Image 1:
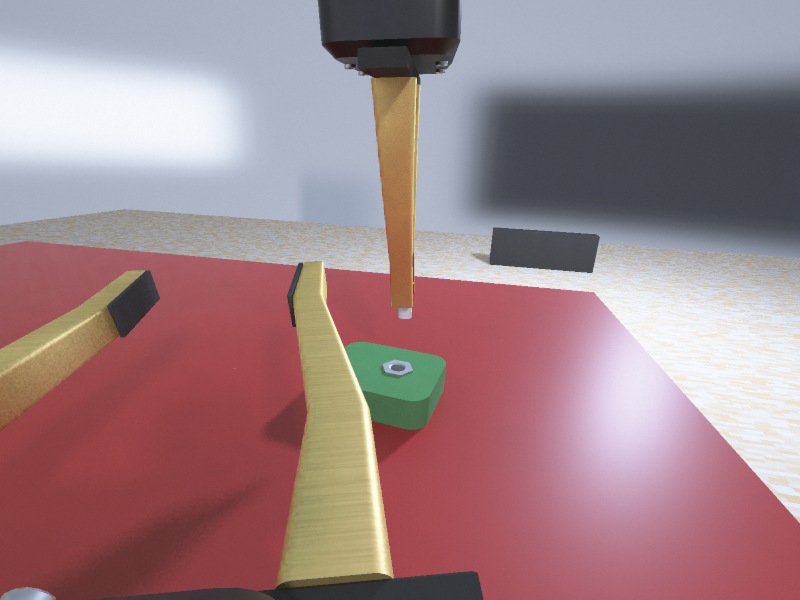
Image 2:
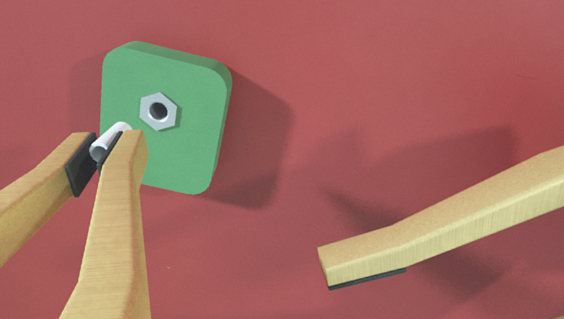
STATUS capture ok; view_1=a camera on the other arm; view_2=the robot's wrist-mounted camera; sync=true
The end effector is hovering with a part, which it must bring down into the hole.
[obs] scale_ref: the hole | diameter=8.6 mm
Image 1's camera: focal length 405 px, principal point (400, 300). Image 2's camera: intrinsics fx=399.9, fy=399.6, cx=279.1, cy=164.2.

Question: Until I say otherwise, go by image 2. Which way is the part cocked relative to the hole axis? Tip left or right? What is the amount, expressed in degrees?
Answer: 0 degrees

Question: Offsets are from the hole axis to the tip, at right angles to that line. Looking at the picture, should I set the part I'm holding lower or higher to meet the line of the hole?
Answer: lower

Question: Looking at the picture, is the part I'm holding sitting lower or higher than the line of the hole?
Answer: higher
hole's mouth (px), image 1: (397, 367)
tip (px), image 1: (404, 316)
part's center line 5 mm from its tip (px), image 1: (405, 308)
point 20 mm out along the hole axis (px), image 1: (399, 335)
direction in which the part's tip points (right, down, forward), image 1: [-0.04, 0.94, 0.33]
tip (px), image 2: (123, 131)
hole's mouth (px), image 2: (158, 111)
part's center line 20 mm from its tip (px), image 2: (100, 152)
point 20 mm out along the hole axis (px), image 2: (143, 127)
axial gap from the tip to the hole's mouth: 30.4 mm
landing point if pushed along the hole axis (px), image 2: (148, 106)
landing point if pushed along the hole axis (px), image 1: (402, 364)

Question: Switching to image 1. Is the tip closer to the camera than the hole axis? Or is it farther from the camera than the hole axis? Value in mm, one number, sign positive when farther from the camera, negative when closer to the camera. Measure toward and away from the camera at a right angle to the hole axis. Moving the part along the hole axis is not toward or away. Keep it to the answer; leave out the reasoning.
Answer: 3.7

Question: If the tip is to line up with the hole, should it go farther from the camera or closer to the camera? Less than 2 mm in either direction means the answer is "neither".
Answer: closer
